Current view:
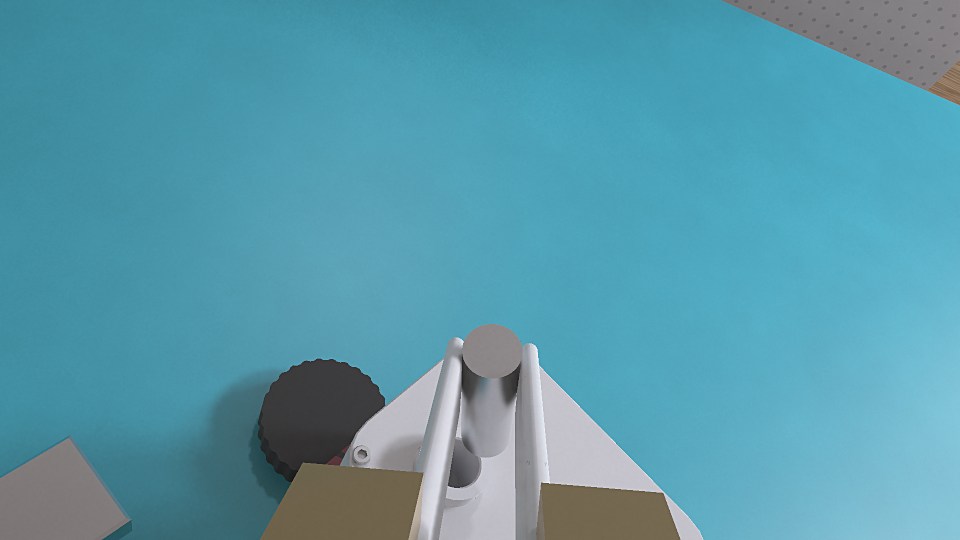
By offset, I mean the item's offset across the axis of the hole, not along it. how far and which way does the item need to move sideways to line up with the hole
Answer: 3.0 mm left
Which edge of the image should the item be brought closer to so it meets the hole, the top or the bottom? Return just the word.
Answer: bottom
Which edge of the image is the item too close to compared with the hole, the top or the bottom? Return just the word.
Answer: top
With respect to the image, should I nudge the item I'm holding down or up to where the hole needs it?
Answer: down
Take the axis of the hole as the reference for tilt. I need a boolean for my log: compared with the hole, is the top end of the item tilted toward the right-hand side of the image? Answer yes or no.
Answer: no
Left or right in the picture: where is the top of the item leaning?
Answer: Left
